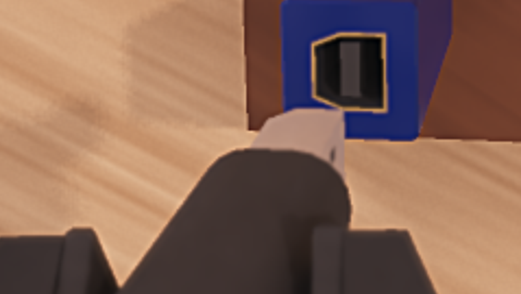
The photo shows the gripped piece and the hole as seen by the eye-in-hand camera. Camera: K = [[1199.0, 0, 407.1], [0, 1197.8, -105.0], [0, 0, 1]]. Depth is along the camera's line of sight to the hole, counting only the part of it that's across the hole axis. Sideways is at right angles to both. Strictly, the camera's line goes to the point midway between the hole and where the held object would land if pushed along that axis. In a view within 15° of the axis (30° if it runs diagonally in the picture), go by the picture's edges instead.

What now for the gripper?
It's lined up and straight, so slide it straight in.
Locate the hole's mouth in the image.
(349, 71)
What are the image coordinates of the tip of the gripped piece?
(307, 147)
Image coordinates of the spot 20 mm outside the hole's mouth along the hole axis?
(311, 139)
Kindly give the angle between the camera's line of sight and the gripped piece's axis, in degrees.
25.9
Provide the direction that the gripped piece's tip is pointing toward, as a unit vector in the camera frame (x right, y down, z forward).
[0.14, -0.19, 0.97]
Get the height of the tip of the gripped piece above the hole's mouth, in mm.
21.9
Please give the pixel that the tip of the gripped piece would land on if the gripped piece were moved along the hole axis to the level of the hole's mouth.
(349, 72)
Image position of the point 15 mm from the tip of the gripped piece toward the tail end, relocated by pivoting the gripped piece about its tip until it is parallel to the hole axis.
(268, 218)
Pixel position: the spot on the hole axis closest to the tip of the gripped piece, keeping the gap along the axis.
(307, 147)
